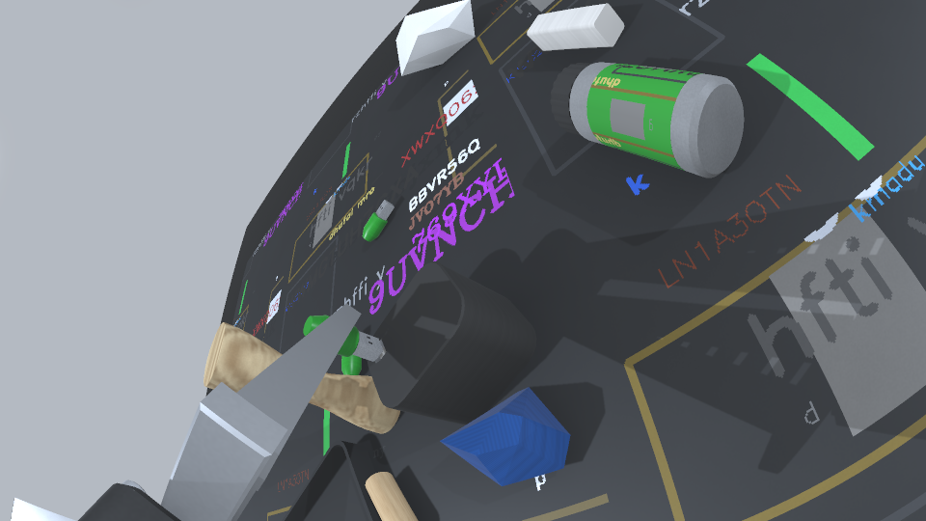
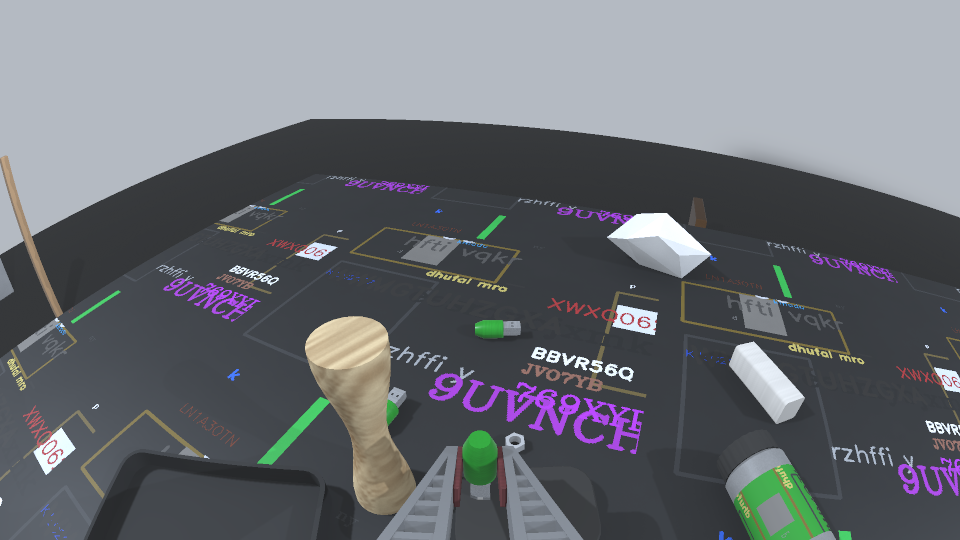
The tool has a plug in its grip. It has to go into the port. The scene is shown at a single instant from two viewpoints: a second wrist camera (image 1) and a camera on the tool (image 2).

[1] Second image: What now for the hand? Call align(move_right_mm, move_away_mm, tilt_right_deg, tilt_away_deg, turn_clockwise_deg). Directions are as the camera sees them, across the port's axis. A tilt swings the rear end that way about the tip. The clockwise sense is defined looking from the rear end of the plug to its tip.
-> align(-0.1, -0.1, 0, -1, 0)
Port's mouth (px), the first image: (378, 352)
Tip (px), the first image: (376, 351)
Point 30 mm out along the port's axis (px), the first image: (313, 328)
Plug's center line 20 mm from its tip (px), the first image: (334, 335)
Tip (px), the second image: (480, 489)
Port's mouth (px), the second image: (480, 490)
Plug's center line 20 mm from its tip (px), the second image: (479, 459)
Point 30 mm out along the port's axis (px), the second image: (479, 444)
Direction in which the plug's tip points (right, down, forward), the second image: [0.01, 0.88, 0.48]
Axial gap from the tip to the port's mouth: 1.1 mm
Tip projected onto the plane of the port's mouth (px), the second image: (480, 490)
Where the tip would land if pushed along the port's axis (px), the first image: (378, 351)

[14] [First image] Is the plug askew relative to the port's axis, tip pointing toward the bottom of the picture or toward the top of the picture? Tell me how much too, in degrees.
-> Down, 0.4 deg
